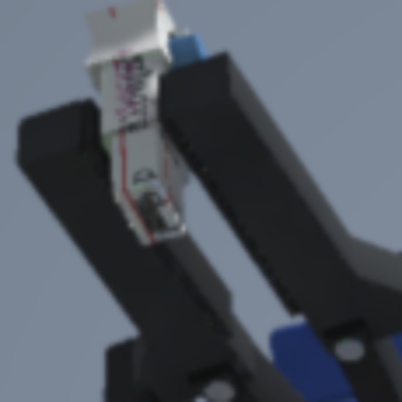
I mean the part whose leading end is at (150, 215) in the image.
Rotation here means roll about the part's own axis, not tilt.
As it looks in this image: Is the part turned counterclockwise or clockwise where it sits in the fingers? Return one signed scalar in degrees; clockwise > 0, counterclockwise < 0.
6
